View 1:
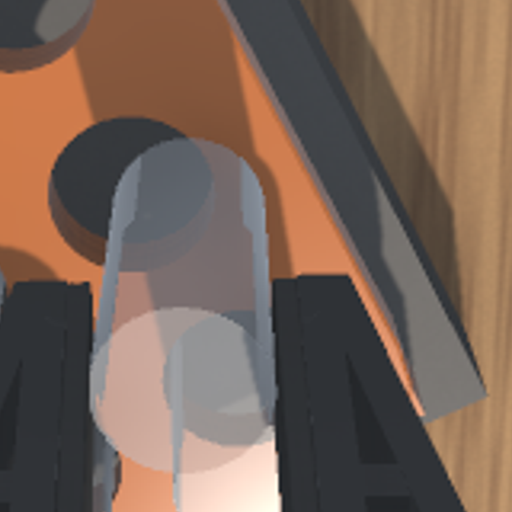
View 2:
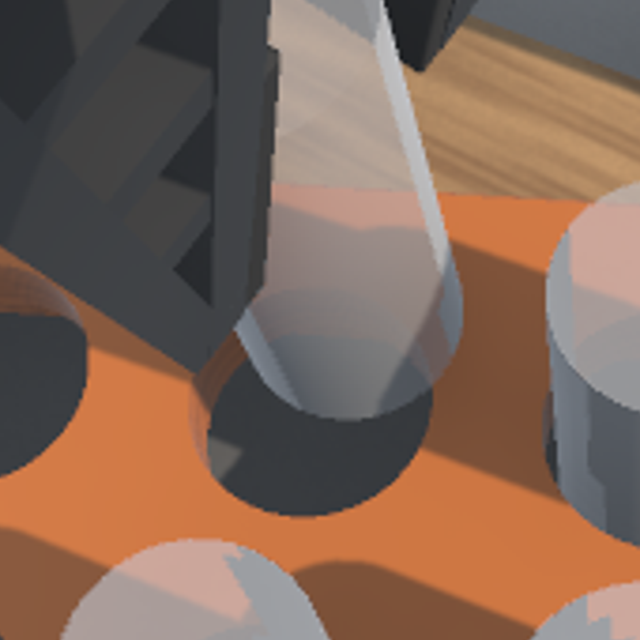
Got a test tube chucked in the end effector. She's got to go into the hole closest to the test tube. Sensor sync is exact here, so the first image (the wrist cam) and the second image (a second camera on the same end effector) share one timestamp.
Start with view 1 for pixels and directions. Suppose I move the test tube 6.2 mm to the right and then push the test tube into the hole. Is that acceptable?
No. That move goes the wrong way. Shift the test tube 6.2 mm to the left. Then slide it straight in.
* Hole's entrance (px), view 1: [131, 196]
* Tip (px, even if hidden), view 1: [189, 207]
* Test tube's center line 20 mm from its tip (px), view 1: [185, 286]
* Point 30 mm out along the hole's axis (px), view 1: [127, 326]
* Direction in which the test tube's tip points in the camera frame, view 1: [0.05, -0.51, 0.86]
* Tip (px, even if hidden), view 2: [355, 321]
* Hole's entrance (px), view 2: [309, 399]
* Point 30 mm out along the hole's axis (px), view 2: [238, 213]
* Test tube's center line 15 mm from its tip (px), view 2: [319, 231]
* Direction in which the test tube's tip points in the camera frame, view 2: [0.18, 0.42, 0.89]
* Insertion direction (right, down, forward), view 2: [0.14, 0.43, 0.89]
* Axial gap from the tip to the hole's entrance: 2.6 mm
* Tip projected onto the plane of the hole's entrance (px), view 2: [359, 335]
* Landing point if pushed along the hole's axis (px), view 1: [188, 197]

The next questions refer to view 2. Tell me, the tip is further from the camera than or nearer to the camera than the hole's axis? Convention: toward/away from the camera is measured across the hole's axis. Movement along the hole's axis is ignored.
Further

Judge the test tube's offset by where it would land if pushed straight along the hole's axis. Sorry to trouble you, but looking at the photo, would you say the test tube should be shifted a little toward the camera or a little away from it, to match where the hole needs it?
toward
